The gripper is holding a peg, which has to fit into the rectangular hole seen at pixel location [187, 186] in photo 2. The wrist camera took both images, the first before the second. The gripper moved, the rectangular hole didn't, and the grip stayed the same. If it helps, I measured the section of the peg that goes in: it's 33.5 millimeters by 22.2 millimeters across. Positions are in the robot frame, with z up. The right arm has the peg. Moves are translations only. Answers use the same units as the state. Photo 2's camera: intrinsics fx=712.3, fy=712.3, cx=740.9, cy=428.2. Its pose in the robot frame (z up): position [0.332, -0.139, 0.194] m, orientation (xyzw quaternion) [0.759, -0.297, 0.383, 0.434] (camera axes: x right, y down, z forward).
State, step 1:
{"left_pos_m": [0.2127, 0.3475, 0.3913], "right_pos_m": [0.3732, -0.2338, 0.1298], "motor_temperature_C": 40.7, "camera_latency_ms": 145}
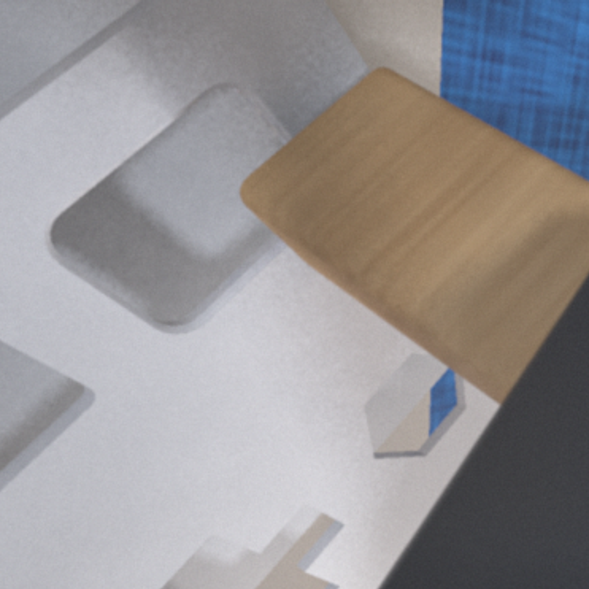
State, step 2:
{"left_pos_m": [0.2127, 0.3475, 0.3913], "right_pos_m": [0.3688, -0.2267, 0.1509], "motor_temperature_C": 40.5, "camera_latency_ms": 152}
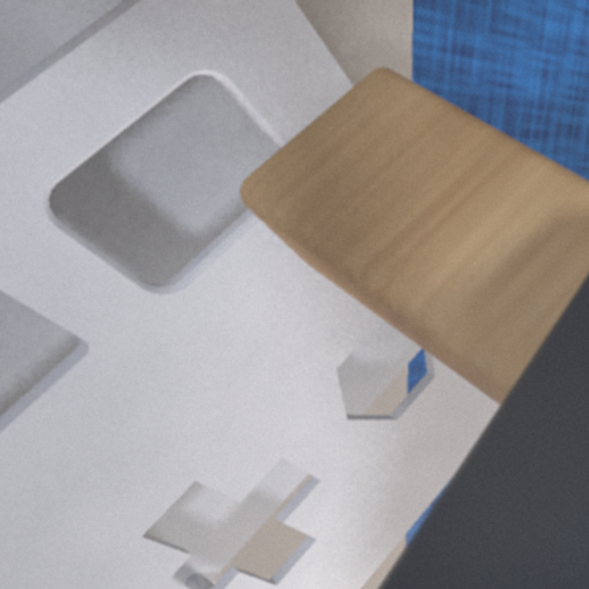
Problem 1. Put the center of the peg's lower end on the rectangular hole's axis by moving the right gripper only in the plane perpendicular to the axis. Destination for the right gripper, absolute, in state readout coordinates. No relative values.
[0.3523, -0.2271, 0.1509]

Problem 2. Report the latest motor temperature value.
40.5 C
